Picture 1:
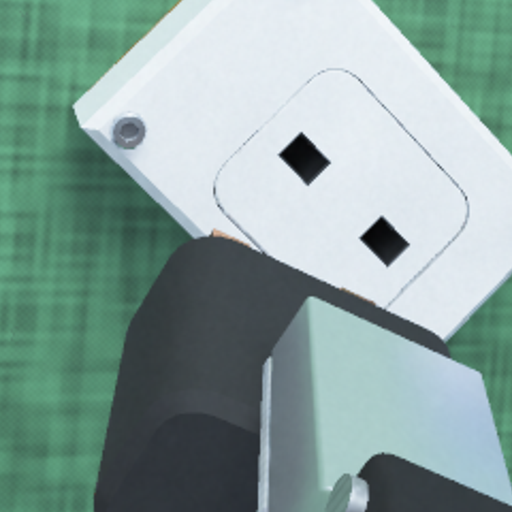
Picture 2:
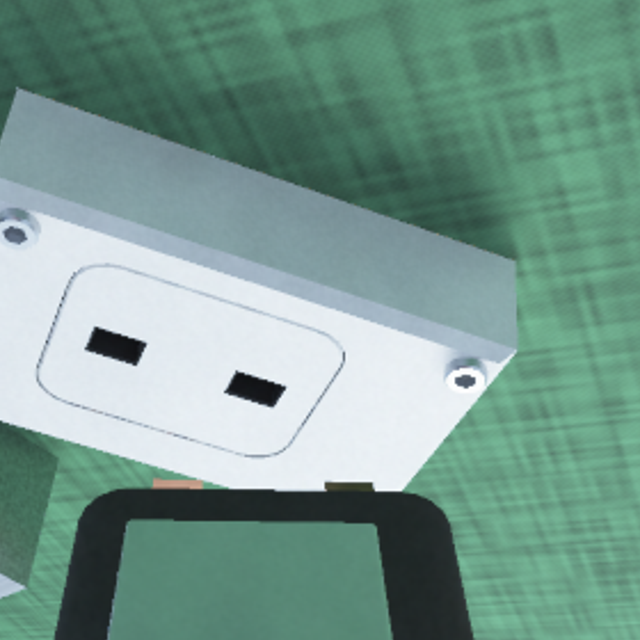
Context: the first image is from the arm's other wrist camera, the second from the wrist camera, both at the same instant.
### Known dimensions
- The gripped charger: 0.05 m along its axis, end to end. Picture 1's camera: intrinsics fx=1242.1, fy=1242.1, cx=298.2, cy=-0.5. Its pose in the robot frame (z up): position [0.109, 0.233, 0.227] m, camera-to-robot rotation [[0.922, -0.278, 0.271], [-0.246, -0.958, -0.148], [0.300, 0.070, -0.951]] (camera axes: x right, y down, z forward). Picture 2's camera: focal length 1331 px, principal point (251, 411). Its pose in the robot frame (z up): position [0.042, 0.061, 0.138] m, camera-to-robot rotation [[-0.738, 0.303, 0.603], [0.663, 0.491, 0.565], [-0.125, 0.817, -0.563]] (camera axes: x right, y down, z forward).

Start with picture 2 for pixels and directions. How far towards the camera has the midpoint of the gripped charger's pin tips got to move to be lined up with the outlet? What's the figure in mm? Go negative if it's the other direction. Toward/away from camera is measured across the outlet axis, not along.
-11.2
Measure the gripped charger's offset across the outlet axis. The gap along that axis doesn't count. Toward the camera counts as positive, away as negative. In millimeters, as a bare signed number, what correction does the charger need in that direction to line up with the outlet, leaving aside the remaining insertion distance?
-11.2
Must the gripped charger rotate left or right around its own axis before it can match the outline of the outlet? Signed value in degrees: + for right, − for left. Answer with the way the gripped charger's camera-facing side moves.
21
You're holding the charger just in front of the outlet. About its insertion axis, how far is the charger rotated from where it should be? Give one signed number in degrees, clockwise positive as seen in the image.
-21°
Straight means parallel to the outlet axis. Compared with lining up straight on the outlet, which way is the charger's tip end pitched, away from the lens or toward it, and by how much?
Away from the lens, 21°
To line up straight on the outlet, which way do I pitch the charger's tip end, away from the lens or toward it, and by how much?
Toward the lens, 21°
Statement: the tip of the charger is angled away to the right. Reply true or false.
false
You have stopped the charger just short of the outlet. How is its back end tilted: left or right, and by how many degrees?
Right, 3°
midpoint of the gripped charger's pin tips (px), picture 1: (290, 273)
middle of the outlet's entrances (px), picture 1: (345, 200)
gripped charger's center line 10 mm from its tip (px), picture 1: (289, 314)
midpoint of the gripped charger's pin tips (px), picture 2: (263, 491)
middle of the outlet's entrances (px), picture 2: (186, 368)
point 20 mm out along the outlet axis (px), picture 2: (167, 476)
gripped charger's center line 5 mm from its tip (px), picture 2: (263, 513)
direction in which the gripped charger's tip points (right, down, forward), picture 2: [0.01, -0.51, 0.86]
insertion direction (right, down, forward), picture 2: [0.10, -0.78, 0.62]
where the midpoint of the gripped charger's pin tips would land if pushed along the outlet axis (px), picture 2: (281, 331)
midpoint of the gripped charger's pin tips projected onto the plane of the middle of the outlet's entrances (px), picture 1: (251, 219)
